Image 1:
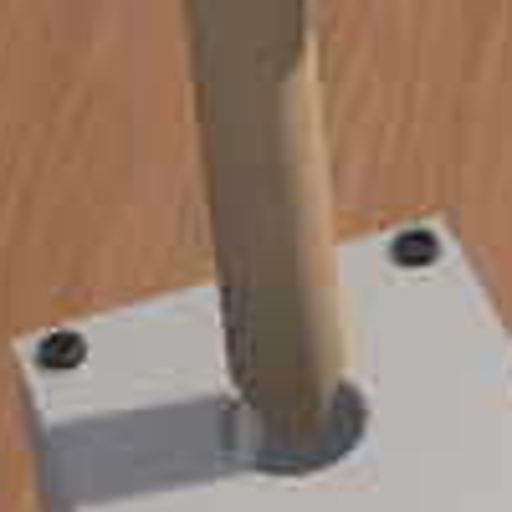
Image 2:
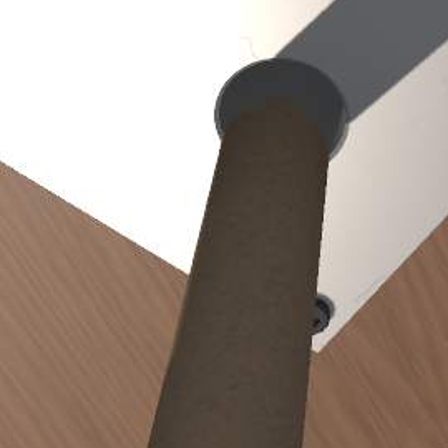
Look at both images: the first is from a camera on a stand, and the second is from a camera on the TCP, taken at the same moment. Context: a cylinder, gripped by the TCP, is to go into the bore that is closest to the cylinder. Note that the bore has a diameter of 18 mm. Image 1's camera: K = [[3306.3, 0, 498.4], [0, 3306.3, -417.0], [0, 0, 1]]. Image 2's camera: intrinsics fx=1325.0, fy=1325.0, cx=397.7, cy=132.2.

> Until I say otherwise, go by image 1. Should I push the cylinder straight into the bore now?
Yes. It's lined up and straight, so guide it straight in.
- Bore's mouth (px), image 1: (292, 419)
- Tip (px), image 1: (292, 414)
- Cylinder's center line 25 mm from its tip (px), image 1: (276, 265)
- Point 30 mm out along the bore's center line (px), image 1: (273, 239)
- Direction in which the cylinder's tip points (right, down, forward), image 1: [0.05, 0.86, 0.51]
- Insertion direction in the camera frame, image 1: [0.05, 0.86, 0.51]
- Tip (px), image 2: (280, 122)
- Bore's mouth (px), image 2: (281, 119)
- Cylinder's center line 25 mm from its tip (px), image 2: (264, 217)
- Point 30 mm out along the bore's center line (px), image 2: (262, 235)
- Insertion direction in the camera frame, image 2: [0.00, -0.48, 0.88]
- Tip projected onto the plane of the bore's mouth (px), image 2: (280, 118)
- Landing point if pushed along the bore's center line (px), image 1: (293, 420)
